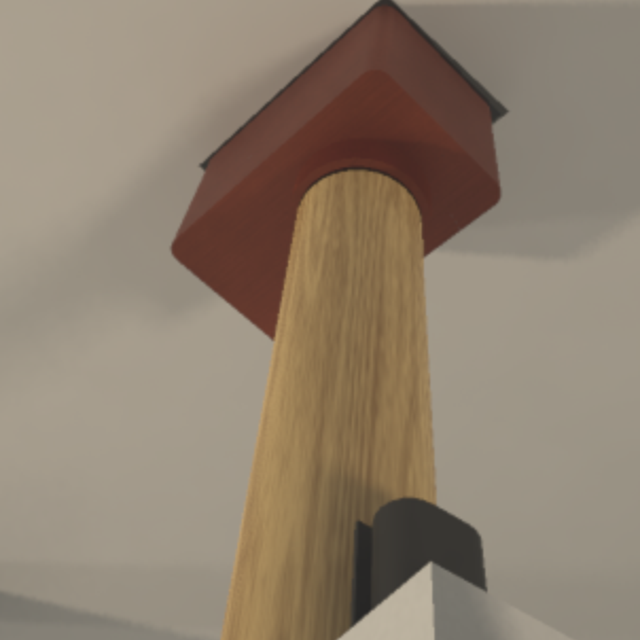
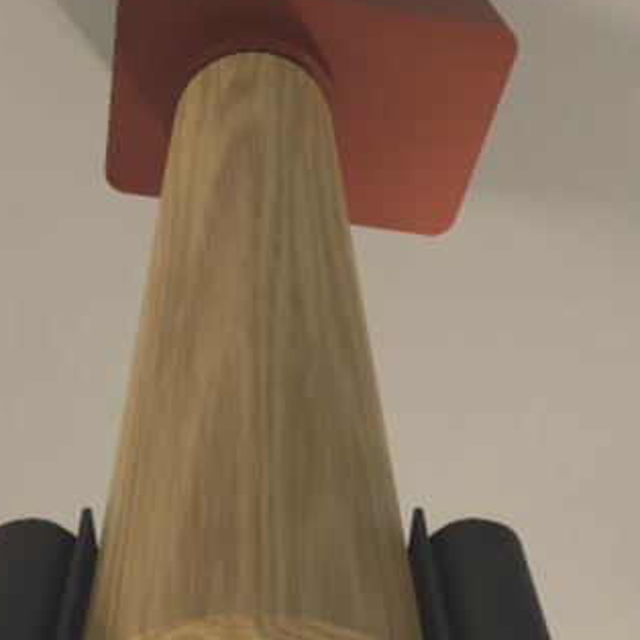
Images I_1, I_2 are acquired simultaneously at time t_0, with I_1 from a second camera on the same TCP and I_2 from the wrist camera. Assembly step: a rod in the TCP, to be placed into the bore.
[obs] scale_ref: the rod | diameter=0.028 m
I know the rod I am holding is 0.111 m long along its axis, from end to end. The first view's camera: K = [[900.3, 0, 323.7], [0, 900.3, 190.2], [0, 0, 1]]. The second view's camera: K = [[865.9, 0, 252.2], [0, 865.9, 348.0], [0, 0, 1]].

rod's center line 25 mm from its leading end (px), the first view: (354, 290)
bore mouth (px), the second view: (252, 126)
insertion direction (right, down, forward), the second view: [-0.03, -0.63, 0.77]
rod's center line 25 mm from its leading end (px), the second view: (252, 196)
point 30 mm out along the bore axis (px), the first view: (348, 301)
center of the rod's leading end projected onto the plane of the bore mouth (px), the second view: (252, 126)
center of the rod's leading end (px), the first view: (358, 225)

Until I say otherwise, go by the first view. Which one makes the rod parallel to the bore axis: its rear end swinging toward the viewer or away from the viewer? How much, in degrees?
away, 1°

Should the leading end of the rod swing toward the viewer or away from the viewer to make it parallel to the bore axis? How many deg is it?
toward, 1°

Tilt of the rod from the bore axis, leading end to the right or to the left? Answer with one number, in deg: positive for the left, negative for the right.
2

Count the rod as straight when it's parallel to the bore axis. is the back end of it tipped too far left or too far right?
right
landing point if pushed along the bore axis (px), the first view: (358, 222)
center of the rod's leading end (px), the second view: (252, 130)

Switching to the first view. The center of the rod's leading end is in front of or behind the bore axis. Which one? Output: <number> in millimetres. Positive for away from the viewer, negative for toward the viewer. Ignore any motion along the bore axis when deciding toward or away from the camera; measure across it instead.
0
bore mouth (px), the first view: (359, 221)
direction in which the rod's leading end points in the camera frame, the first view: [0.07, -0.48, 0.87]
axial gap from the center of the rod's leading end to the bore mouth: 2 mm

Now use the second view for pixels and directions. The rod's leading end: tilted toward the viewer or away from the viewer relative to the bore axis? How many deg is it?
away, 2°

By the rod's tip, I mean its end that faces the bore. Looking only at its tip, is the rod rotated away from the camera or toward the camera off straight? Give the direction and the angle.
Away from the camera, 2°
